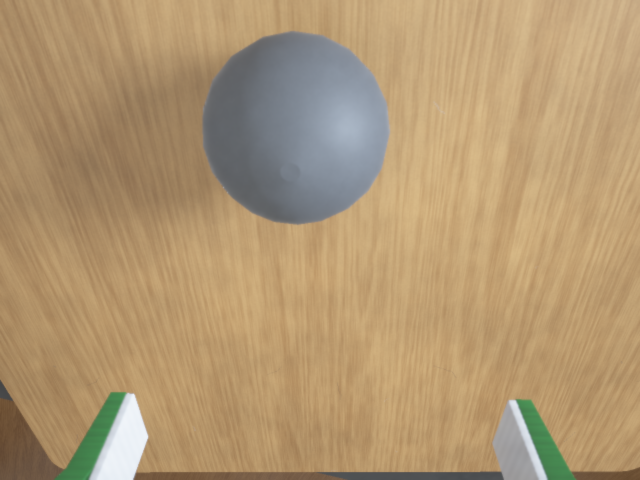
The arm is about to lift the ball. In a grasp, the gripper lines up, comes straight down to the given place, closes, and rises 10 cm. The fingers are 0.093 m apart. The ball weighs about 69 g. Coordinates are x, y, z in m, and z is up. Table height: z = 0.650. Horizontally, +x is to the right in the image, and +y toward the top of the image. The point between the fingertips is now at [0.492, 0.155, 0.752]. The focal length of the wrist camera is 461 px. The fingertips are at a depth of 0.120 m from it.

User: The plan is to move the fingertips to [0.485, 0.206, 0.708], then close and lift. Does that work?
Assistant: No
